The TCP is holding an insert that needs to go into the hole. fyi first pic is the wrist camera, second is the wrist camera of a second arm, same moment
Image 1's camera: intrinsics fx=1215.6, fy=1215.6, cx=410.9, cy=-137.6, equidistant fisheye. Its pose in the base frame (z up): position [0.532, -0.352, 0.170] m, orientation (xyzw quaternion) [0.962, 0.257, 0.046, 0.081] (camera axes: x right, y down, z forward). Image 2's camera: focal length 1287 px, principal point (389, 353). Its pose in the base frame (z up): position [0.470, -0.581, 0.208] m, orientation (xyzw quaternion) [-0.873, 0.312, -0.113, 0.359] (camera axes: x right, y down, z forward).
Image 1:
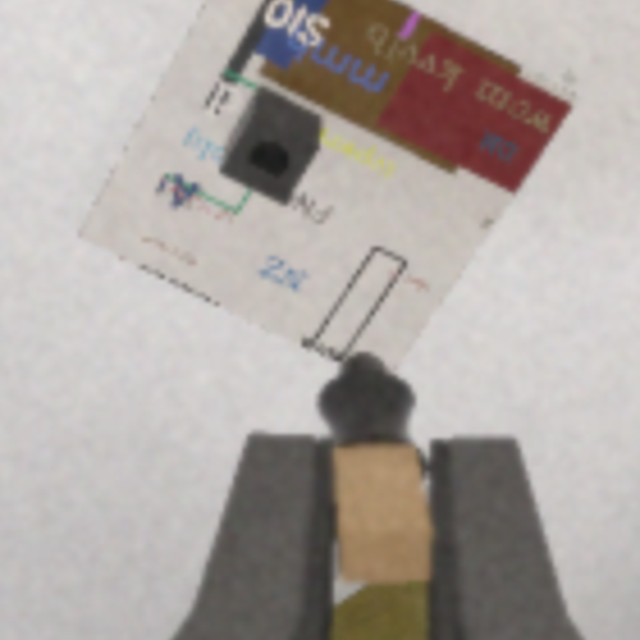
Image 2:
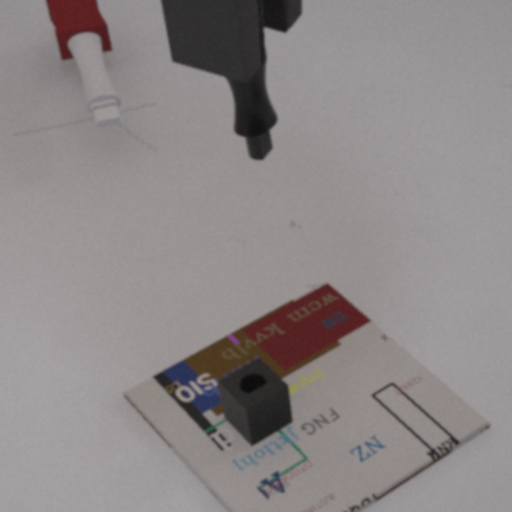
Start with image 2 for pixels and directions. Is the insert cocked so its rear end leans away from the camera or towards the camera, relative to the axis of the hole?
away
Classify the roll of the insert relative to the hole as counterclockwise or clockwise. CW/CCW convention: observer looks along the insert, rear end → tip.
counterclockwise
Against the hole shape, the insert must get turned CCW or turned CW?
CW
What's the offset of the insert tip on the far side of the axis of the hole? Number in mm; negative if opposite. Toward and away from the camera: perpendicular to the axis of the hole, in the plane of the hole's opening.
+10
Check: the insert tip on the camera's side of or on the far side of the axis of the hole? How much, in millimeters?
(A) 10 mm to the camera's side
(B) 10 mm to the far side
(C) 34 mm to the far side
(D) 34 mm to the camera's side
B
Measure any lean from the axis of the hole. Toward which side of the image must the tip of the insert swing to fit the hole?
Left
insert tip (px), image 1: (362, 371)
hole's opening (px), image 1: (269, 160)
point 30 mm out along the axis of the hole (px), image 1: (253, 264)
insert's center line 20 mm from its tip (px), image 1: (375, 477)
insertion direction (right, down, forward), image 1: [-0.05, -0.18, 0.98]
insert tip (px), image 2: (261, 153)
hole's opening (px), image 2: (252, 383)
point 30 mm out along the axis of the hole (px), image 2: (236, 275)
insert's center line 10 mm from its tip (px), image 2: (252, 106)
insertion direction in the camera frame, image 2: [0.03, 0.70, 0.72]
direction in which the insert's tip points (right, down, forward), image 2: [0.10, 0.75, 0.66]
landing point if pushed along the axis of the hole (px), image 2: (284, 344)
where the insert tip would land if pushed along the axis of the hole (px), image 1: (358, 169)
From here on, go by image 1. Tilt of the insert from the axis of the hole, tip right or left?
left
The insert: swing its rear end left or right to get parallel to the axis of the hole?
left
